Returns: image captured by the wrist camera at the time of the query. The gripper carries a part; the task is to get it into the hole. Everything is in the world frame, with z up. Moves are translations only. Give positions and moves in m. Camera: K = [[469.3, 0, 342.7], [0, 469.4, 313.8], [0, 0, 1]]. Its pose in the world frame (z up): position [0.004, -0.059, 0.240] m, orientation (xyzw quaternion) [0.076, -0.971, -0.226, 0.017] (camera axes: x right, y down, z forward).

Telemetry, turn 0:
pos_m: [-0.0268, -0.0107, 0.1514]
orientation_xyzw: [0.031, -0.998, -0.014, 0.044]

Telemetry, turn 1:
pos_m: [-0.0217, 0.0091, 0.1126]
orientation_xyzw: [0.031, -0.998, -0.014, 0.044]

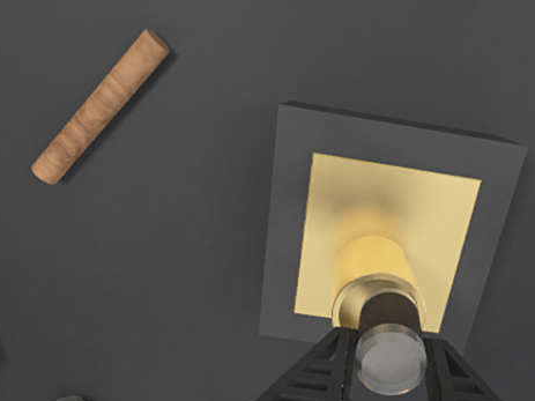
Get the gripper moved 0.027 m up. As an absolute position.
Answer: [-0.0217, 0.0091, 0.1396]
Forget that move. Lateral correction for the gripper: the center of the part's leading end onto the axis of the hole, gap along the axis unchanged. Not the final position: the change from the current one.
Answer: [0.0029, 0.0032, 0.0000]
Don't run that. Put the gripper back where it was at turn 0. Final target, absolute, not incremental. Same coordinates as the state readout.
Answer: [-0.0268, -0.0107, 0.1514]
